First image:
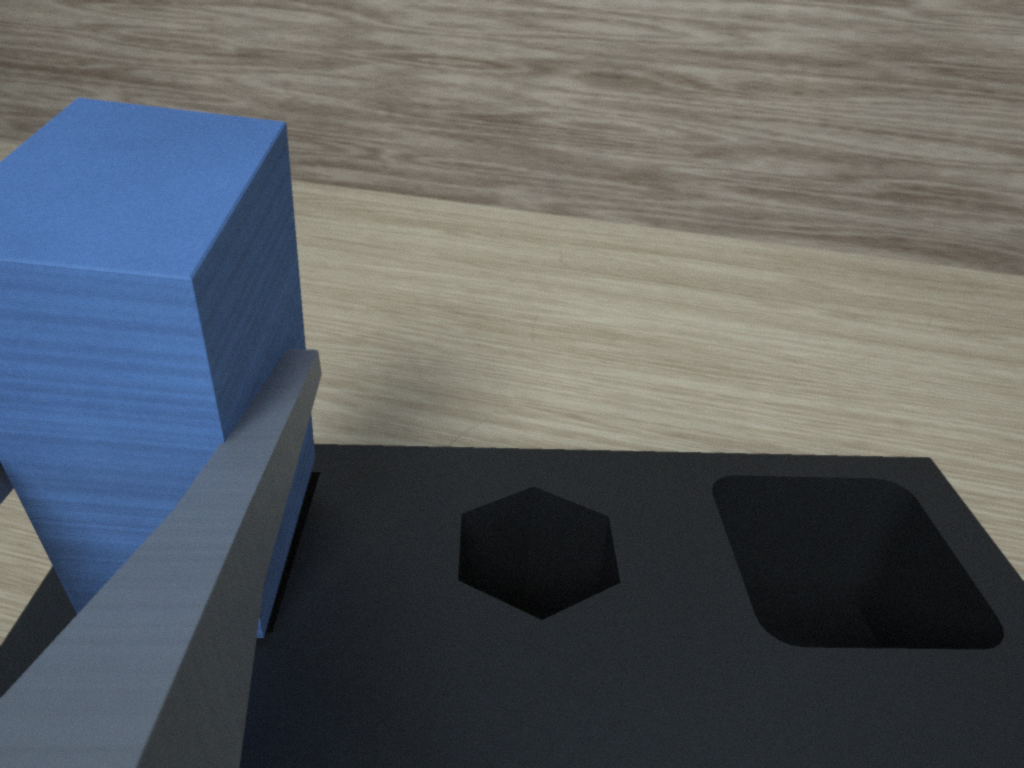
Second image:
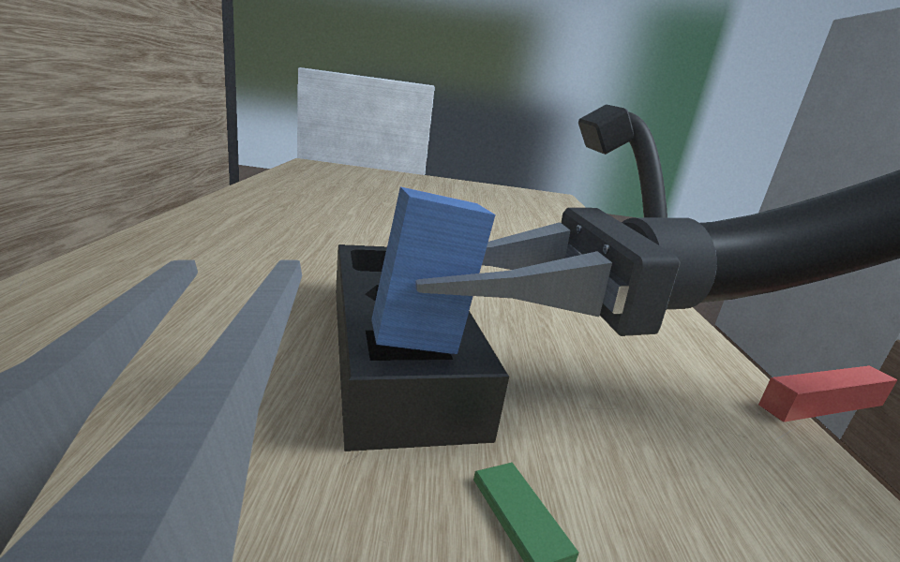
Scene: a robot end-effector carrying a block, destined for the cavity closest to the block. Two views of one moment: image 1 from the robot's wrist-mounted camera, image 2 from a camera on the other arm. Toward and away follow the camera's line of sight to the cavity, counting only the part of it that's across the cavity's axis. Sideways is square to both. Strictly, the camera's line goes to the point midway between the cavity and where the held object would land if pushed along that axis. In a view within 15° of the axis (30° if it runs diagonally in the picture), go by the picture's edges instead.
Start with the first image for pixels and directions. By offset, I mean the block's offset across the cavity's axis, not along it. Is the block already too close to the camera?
Yes

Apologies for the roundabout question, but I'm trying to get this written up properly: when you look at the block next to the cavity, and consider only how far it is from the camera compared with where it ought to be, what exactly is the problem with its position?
It's too close to the camera

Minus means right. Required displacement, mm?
-1 mm

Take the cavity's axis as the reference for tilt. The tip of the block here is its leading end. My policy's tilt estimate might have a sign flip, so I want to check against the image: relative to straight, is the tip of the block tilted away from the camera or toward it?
The tip is tilted away from the camera.

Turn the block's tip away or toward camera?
toward

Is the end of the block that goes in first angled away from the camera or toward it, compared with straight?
away
